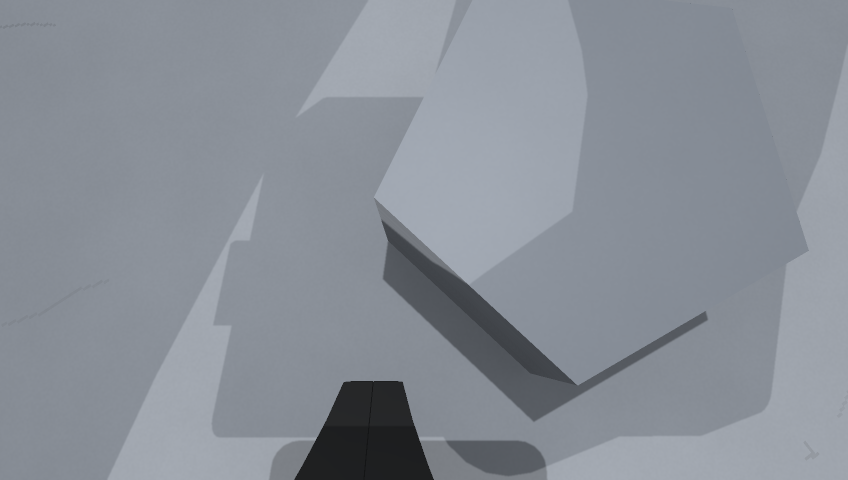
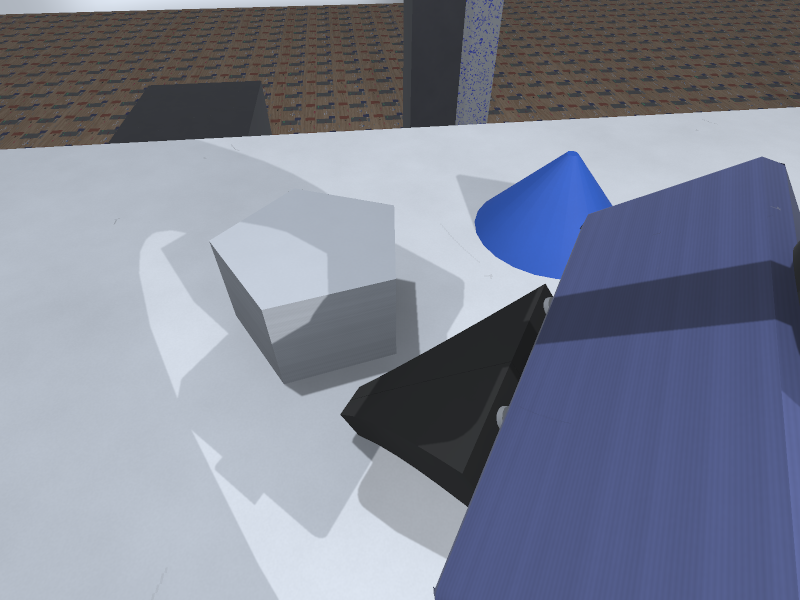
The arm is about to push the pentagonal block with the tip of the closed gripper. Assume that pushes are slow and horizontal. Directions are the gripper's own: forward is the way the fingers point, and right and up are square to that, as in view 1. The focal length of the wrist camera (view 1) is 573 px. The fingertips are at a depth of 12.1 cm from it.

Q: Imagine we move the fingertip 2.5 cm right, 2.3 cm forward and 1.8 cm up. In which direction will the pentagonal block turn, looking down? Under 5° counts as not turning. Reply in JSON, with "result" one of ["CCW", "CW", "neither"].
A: {"result": "neither"}

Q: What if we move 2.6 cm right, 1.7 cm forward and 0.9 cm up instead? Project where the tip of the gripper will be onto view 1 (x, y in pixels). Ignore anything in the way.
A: (492, 304)

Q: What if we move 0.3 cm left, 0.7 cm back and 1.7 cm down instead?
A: (365, 465)

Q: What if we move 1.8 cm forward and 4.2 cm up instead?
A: (368, 175)
